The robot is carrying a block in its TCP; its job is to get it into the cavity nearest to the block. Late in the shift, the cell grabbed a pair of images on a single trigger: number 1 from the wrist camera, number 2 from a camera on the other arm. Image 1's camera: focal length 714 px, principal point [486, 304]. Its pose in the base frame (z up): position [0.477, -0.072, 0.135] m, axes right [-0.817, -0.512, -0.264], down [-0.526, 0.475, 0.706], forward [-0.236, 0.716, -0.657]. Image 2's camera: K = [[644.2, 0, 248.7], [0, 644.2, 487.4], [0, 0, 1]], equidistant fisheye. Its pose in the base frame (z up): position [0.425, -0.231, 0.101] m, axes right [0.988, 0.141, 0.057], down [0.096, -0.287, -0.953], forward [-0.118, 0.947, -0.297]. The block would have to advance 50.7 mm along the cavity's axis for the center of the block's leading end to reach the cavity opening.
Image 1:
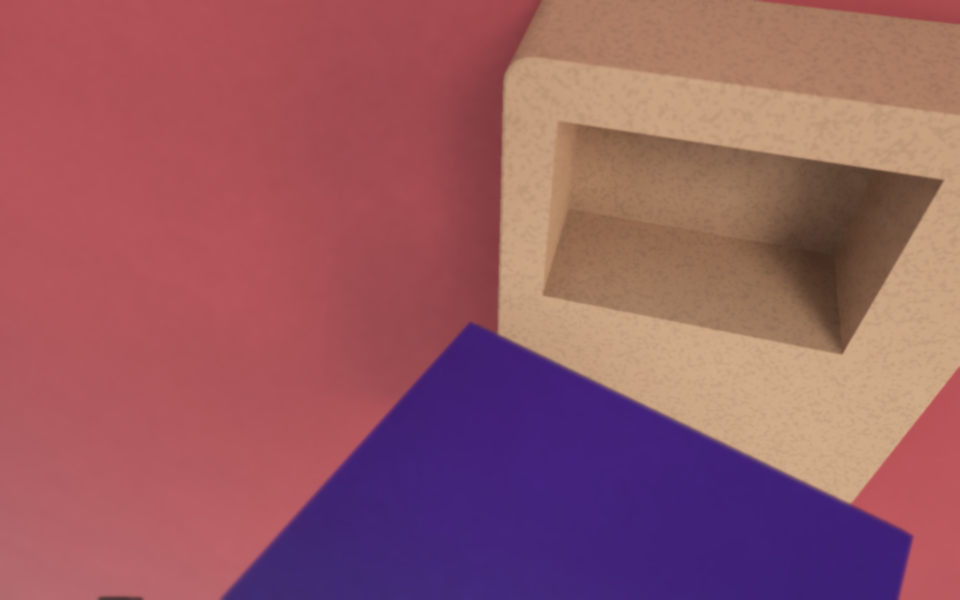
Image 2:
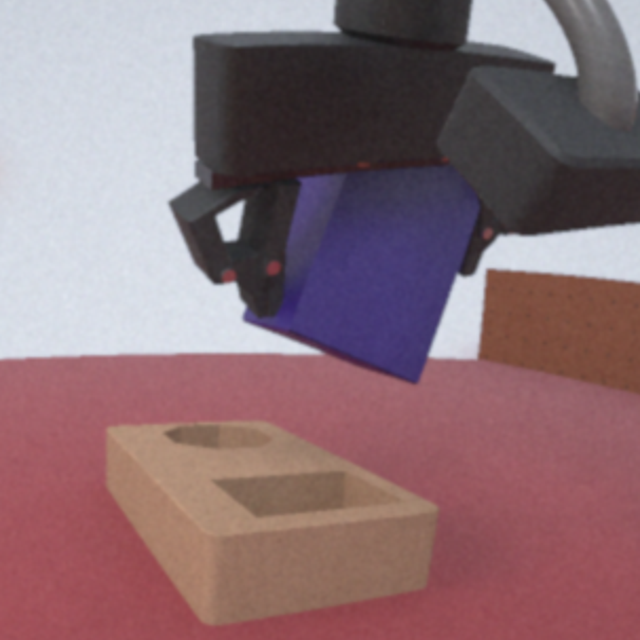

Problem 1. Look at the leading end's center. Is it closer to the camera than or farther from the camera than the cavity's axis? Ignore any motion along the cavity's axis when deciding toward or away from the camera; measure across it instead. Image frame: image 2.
farther

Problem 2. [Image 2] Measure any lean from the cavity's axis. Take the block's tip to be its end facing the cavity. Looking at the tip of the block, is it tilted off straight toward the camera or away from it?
Toward

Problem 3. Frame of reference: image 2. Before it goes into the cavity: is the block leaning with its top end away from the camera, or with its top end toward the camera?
away

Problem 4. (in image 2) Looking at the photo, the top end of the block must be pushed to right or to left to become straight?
left

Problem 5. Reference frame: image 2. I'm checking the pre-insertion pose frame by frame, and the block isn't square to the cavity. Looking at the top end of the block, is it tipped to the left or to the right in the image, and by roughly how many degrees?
To the right, about 15.6°
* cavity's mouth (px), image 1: [711, 246]
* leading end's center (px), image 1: [641, 491]
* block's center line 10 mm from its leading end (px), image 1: [610, 549]
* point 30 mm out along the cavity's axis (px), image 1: [699, 373]
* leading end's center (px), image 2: [328, 352]
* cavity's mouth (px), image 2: [307, 490]
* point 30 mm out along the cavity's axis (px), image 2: [314, 410]
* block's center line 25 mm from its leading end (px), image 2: [352, 287]
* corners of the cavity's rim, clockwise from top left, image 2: [210, 479], [345, 470], [407, 502], [256, 517]
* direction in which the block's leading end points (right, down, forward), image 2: [-0.34, 0.92, 0.19]
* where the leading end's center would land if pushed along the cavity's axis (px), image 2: [317, 487]
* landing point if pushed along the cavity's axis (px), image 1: [674, 253]
